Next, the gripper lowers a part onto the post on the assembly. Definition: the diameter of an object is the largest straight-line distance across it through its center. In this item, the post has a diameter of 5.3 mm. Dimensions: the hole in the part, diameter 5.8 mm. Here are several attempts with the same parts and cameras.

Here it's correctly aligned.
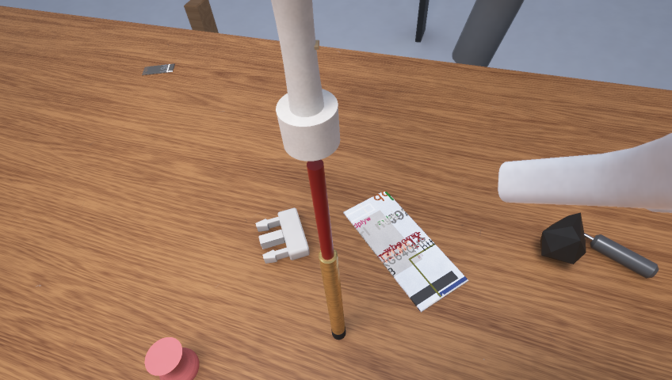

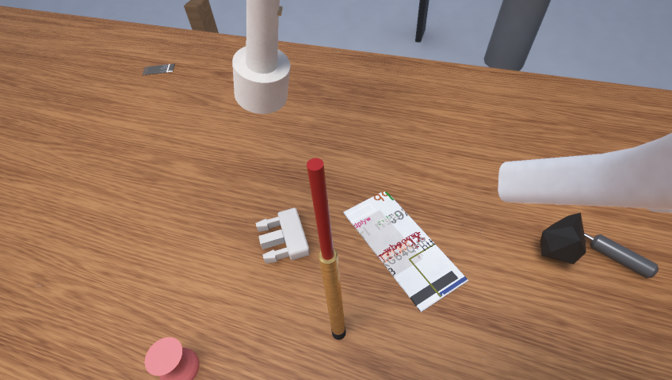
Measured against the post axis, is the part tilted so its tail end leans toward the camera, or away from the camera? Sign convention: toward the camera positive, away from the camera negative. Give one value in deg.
10

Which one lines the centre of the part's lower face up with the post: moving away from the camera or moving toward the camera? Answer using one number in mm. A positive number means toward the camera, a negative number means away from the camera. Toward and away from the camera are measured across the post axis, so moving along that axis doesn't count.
22.2

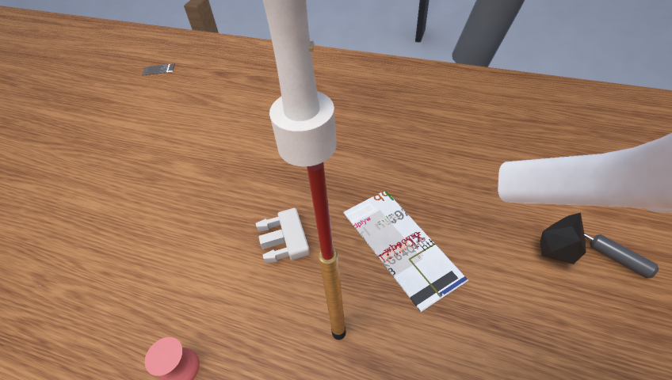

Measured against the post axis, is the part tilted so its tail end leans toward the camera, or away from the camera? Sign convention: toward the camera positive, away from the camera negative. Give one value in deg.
0

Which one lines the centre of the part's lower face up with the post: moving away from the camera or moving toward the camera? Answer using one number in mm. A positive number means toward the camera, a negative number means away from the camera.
-3.5

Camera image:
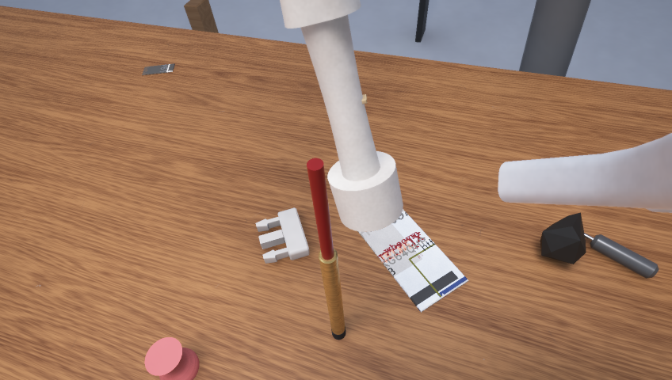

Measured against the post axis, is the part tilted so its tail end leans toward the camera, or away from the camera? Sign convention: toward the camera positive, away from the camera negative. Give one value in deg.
-15

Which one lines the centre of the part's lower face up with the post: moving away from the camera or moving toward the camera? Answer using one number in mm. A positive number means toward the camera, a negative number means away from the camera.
-23.7

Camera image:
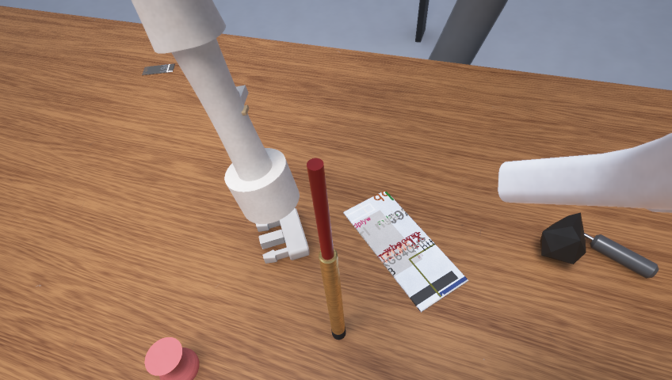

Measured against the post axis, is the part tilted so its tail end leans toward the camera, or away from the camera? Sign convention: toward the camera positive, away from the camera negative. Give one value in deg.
-7

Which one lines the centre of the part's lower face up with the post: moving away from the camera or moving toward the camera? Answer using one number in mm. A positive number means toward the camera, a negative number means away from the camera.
-12.6

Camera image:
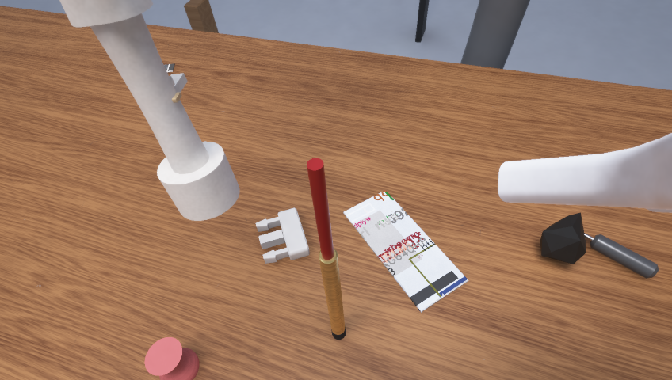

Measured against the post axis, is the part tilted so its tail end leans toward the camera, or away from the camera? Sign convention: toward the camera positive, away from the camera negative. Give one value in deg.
-8

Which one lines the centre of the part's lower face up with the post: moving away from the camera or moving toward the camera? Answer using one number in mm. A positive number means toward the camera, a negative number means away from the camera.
-8.6

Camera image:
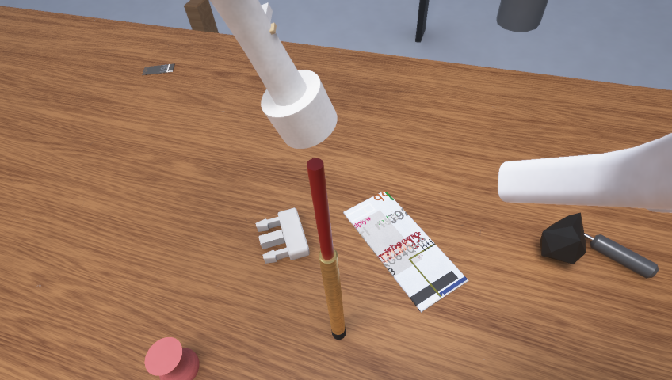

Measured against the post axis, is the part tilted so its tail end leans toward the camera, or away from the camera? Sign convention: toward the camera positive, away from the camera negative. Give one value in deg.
2

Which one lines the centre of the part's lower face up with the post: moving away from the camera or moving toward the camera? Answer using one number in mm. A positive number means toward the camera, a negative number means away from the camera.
0.0
